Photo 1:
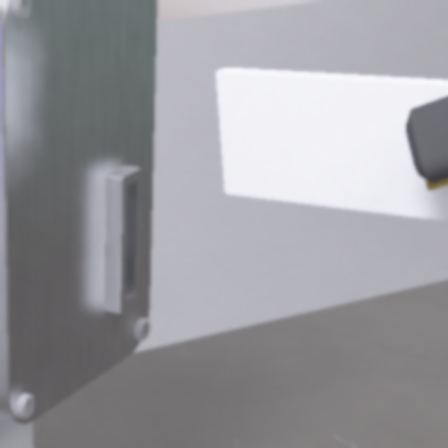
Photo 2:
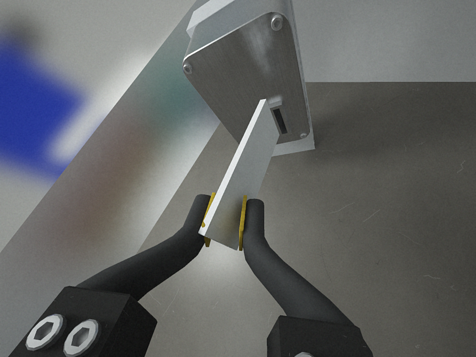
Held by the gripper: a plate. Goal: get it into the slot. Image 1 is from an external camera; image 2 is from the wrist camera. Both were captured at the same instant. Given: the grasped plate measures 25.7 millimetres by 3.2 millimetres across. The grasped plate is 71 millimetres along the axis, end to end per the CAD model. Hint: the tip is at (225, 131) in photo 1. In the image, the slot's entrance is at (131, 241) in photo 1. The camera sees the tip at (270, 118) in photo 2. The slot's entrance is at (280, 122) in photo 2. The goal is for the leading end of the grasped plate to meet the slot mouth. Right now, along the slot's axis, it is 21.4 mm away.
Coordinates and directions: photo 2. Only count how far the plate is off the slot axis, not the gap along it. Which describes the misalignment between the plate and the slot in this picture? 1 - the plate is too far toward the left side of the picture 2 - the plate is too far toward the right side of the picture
1
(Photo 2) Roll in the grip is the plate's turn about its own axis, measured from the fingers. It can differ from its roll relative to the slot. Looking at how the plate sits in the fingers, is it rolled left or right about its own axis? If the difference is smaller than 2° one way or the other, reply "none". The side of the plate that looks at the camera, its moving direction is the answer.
left
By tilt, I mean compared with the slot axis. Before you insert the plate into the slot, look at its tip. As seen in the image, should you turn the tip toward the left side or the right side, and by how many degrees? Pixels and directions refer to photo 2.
The left side, 16 degrees
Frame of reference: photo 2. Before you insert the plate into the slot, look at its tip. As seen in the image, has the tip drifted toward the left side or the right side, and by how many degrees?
The right side, 16 degrees
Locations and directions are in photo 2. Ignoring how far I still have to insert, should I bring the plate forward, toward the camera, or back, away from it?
I should bring it back.
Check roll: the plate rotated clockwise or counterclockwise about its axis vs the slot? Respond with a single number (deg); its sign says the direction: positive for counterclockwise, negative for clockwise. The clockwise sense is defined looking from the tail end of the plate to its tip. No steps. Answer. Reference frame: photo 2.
1
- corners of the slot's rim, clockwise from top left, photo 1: (127, 185), (137, 180), (135, 295), (125, 301)
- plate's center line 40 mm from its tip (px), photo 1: (382, 145)
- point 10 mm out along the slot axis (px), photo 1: (171, 248)
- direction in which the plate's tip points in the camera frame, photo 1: [-0.69, -0.20, 0.70]
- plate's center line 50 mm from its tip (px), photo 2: (238, 198)
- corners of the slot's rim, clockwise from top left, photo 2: (272, 110), (279, 108), (287, 132), (282, 134)
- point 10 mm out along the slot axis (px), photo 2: (281, 133)
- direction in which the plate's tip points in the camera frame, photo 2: [0.37, -0.85, 0.38]
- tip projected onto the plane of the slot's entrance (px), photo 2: (271, 92)
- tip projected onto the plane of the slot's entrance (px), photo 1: (135, 118)
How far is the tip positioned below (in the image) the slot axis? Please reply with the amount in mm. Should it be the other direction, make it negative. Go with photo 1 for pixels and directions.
-26.4
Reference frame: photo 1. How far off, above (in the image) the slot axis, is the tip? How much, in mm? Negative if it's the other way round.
26.4
